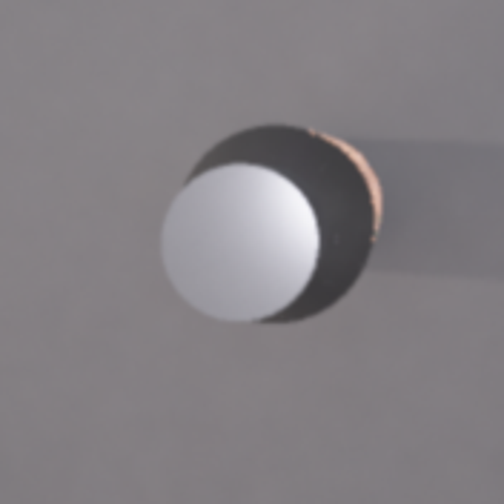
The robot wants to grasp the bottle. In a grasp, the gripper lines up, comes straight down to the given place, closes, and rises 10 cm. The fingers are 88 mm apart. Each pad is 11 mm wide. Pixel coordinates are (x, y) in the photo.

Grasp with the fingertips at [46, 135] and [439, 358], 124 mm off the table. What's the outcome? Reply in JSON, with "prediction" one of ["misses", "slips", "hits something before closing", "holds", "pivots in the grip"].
{"prediction": "holds"}
